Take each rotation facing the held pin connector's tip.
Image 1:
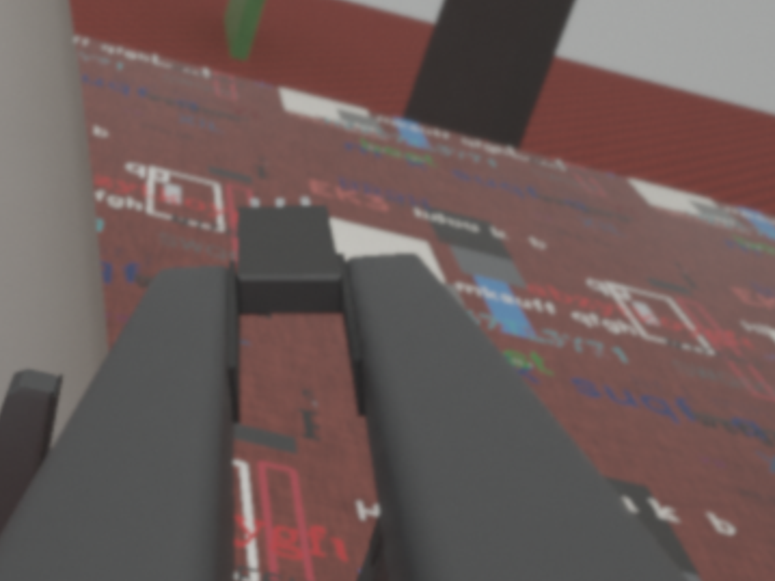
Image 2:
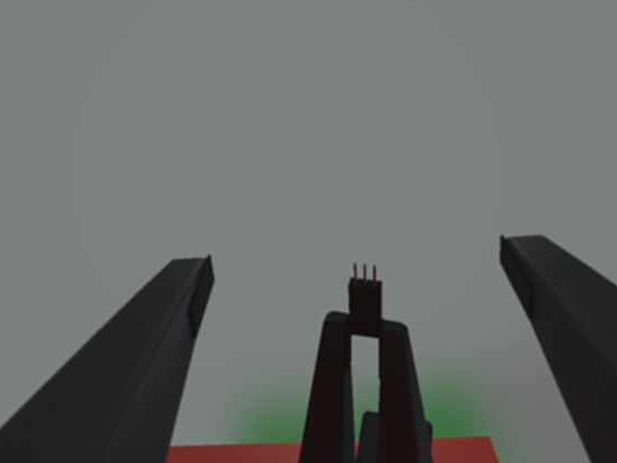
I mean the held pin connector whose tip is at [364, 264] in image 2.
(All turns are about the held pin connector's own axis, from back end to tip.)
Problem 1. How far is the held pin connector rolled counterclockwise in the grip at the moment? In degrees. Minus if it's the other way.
3.6
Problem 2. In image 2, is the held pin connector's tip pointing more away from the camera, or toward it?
toward
